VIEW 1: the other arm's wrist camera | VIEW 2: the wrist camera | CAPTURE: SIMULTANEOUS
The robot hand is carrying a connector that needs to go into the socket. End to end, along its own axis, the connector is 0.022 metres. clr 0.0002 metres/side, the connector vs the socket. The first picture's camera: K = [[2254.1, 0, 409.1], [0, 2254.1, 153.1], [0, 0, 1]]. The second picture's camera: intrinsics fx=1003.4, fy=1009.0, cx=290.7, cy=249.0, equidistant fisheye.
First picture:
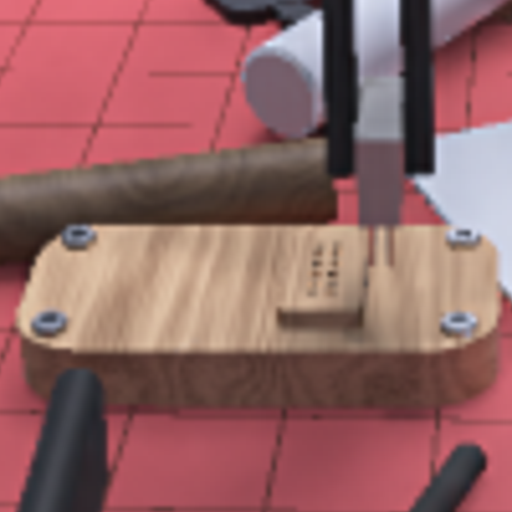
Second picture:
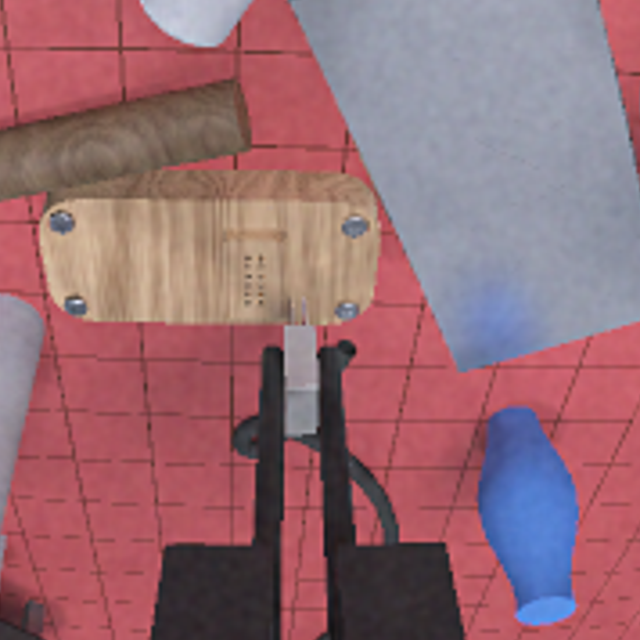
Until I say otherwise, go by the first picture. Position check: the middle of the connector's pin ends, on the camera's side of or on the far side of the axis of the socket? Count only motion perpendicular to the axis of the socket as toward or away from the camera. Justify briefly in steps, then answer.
The first picture: tip at (382, 239), socket at (324, 268)
The second picture: tip at (297, 320), socket at (254, 281)
Let g be the gap along the axis, d the offset away from the first picture's camera, and s the offset to the right in the first picture
s ≈ 8.4 mm
In the first picture it looks 3.6 mm out along the axis: 0.86 g + 0.52 d - 0.01 s = 3.6
In the second picture it looks 7.7 mm out along the axis: 0.71 g - 0.7 d - 0.07 s = 7.7
Solving: g = 7.1 mm, d = -4.6 mm
So: Camera's side
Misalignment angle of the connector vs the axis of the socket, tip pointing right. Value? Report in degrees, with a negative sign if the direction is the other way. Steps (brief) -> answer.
Tip at (382, 239)
20 mm back along its center line: (380, 118)
If it were straight, that would be at (377, 113)
The difference has a component of 2.4 px right
At about 7.31 px/mm, that's 2.4 / 7.31 = 0.3 mm
Its rear end leans asin(0.3 / 20) = 1° that way, so its tip points left
So: -1
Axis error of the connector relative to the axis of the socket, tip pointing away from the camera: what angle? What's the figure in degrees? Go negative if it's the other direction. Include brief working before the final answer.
If it were straight, the connector would be seen about 59° from end-on
It's seen about 55° from end-on
Its rear end leans 59 - 55 = 4° towards the camera, so its tip points away from the camera
So: +4
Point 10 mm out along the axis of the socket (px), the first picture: (321, 208)
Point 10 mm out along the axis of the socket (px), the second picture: (253, 317)
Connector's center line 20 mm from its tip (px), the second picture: (301, 403)
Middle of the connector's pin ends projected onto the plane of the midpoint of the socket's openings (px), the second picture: (296, 295)
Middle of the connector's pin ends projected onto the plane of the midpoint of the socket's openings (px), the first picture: (384, 282)
